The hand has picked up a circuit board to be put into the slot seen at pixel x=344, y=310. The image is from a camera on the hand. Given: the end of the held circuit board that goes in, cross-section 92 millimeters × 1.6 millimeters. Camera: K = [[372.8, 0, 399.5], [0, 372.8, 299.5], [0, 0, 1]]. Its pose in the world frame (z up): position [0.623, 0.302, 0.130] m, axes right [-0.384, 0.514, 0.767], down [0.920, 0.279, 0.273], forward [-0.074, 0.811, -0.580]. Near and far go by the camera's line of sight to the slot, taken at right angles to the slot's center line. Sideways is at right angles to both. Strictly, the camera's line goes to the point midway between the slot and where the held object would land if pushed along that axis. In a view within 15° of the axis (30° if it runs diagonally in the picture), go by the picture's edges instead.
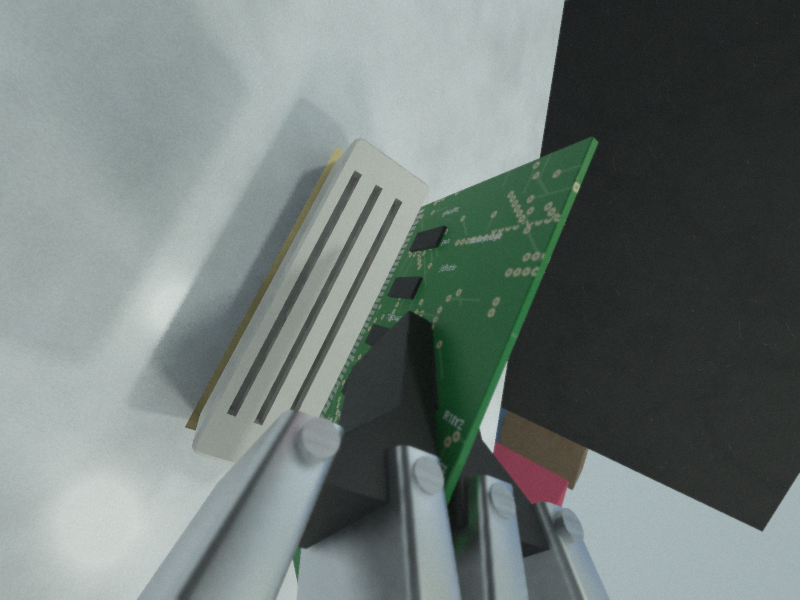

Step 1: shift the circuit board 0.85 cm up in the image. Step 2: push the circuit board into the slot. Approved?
Yes. It's already straight, so go ahead.
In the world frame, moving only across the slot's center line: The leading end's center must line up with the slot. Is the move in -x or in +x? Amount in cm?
-x, 0.85 cm
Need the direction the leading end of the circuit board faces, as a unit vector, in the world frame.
[0.05, 0.52, -0.85]
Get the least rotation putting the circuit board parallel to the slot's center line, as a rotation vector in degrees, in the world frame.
[0, 0, 0]
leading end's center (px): [356, 344]
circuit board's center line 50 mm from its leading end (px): [445, 388]
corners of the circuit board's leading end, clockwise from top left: [417, 213], [421, 216], [289, 490], [283, 488]
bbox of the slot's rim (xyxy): [280, 199, 401, 431]
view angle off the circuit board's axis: 19°
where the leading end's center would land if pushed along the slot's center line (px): [334, 332]
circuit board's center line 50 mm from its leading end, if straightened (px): [445, 389]
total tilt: 0°
